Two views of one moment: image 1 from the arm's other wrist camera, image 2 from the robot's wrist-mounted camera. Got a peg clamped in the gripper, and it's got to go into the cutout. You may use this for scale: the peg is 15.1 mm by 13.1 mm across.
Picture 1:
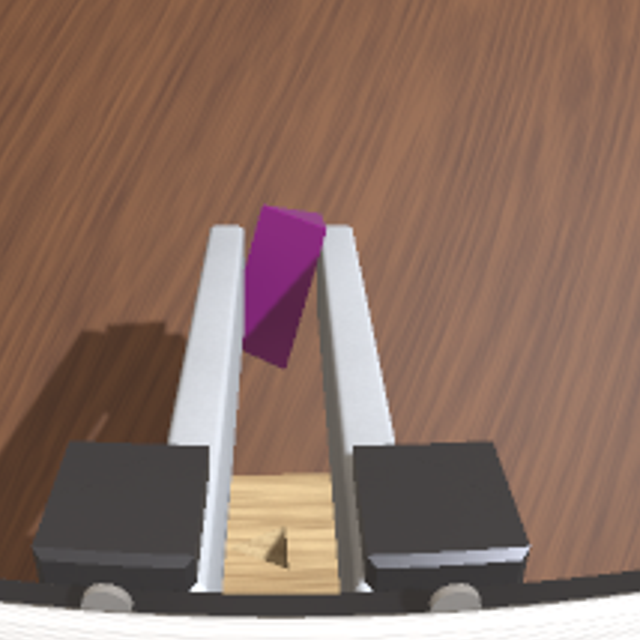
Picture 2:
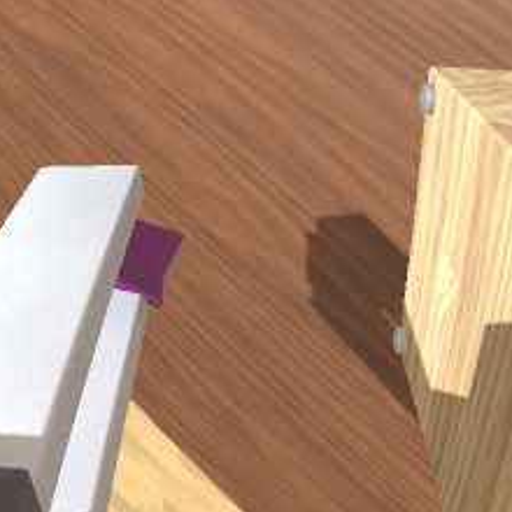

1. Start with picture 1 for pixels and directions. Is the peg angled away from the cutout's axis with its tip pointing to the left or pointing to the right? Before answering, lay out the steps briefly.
Tip at [264, 353]
30 mm back along its center line: [302, 219]
If it were straight, that would be at [263, 220]
The difference has a component of 40.2 px to the right
At about 4.99 px/mm, that's 40.2 / 4.99 = 8.1 mm
Its rear end leans asin(8.1 / 30) = 16° that way, so its tip points to the left
Answer: Left
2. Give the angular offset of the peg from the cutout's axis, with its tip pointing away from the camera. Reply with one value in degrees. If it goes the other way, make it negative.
-9
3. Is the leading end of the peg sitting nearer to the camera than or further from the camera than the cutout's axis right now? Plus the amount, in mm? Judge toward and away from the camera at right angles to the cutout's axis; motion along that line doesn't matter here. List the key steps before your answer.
Picture 1: tip at [264, 353], cutout at [267, 547]
Picture 2: tip at [170, 272], cutout at [445, 283]
Let g be the gap along the axis, d the offset away from picture 1's camera, and s the offset to the right in picture 1
s ≈ -0.2 mm
In picture 1 it looks 40.9 mm out along the axis: 0.74 g + 0.67 d = 40.9
In picture 2 it looks 50.5 mm out along the axis: 0.96 g + 0.23 d - 0.15 s = 50.5
Solving: g = 51.6 mm, d = 4.1 mm
Answer: Further, 4.1 mm
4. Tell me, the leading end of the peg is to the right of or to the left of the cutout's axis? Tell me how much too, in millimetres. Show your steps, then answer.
Tip at [264, 353], cutout at [267, 547]
Gap along the axis ≈ 51.4 mm
Pushed straight in, it lands at [266, 535]
Its miss has a component of 0.8 px to the left
Scale that way ≈ 4.22 px/mm
Offset = 0.8 / 4.22 = 0.2 mm
Answer: Left, 0.2 mm
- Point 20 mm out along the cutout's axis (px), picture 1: [266, 482]
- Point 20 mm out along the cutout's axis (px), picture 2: [339, 283]
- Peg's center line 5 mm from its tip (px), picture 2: [145, 264]
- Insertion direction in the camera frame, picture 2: [1.00, 0.00, 0.00]
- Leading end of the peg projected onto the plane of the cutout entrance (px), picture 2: [440, 272]
